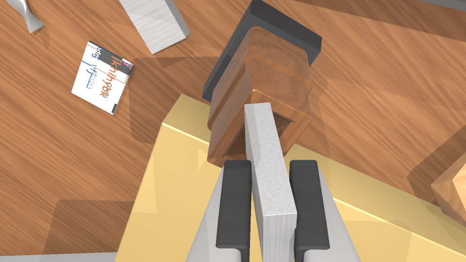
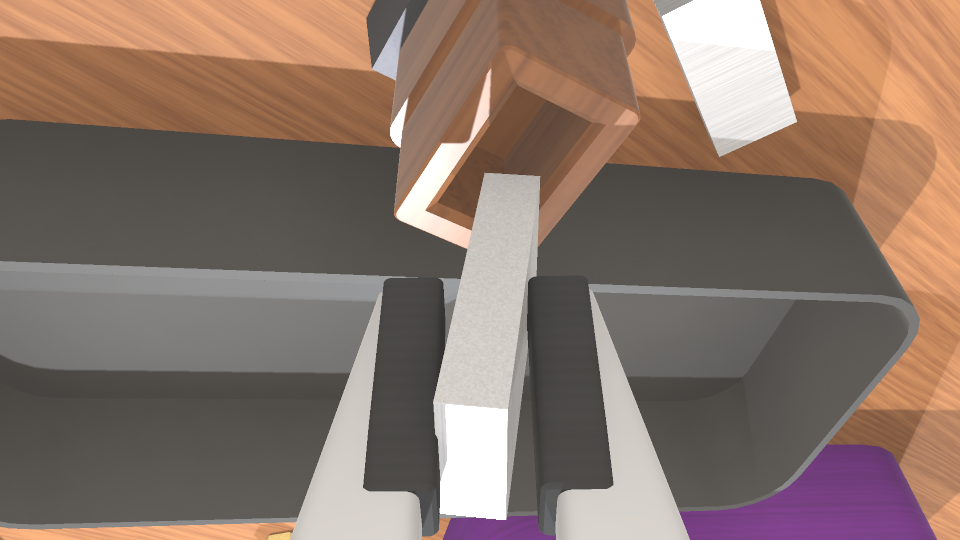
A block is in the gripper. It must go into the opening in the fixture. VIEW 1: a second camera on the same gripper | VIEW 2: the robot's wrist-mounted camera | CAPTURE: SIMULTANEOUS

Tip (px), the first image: [257, 127]
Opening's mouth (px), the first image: [257, 141]
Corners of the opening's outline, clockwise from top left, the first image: [258, 107], [291, 123], [256, 171], [225, 157]
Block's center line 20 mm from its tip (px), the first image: [265, 171]
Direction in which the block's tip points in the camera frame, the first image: [-0.08, -0.62, 0.78]
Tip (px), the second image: [511, 228]
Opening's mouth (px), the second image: [512, 169]
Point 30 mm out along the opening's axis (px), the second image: [519, 319]
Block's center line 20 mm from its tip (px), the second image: [496, 319]
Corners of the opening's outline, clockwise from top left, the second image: [517, 90], [592, 127], [507, 238], [436, 207]
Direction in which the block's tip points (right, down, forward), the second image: [0.13, -0.62, 0.77]
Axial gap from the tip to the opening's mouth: 3.7 mm
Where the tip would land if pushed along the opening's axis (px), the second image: [510, 212]
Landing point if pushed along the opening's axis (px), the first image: [257, 121]
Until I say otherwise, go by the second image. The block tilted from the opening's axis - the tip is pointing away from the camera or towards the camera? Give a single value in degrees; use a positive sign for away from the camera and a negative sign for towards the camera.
+4.2
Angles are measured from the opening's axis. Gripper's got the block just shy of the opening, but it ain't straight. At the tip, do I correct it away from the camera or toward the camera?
Toward
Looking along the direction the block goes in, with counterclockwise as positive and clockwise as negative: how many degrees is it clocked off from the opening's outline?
30.4°
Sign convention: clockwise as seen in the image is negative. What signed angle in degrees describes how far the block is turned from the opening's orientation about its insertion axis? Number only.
30.4
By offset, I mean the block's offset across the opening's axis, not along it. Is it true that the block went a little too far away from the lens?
Yes
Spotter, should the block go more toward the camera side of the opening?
Yes
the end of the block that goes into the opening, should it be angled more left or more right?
left
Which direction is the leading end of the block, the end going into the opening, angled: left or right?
right
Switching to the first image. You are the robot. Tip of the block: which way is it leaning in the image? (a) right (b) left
b
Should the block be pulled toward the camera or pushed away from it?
pushed
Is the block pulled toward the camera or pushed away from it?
pulled
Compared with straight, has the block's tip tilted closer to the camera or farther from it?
Closer to the camera.
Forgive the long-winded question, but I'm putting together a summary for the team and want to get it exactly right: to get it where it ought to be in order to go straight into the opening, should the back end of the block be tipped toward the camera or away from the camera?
Toward
